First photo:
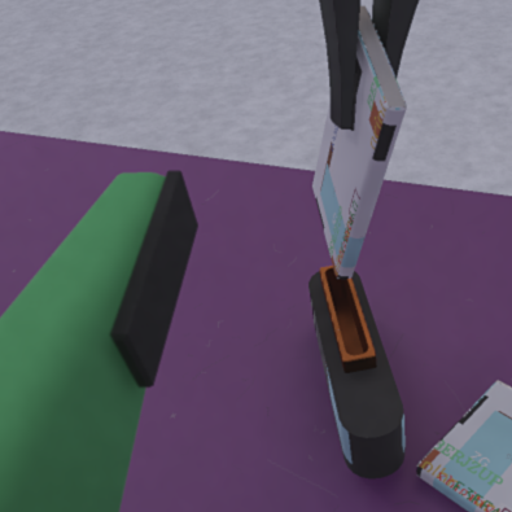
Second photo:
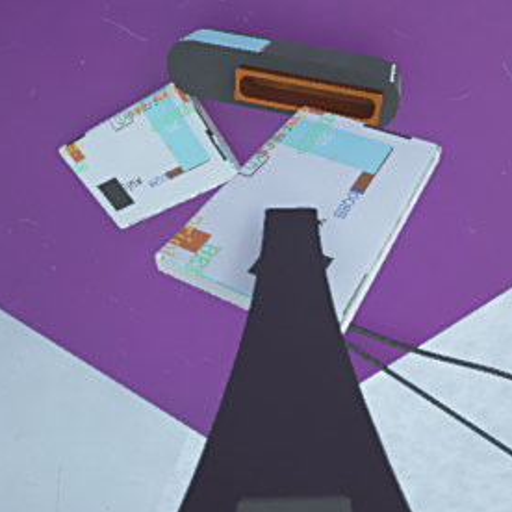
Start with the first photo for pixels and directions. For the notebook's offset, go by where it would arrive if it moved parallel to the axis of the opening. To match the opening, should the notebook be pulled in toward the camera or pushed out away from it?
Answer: Pulled in
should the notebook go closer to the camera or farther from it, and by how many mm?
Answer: closer to the camera, 29 mm
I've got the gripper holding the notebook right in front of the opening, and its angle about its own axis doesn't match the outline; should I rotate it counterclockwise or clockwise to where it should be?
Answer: Rotate it 3° clockwise.
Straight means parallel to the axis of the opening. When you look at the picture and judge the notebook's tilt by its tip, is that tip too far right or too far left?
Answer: The tip is too far left.
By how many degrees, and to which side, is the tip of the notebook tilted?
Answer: 14° to the left
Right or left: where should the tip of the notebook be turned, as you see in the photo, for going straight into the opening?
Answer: right
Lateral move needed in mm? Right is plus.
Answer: 2 mm
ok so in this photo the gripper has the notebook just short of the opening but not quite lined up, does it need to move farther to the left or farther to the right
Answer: farther to the right
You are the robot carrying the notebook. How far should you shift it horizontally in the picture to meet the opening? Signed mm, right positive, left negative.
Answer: +2 mm
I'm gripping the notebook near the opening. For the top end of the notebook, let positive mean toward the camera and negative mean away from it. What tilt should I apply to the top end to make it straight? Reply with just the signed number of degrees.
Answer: -15
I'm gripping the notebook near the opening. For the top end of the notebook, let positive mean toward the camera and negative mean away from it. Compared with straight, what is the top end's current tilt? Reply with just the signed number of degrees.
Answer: 15
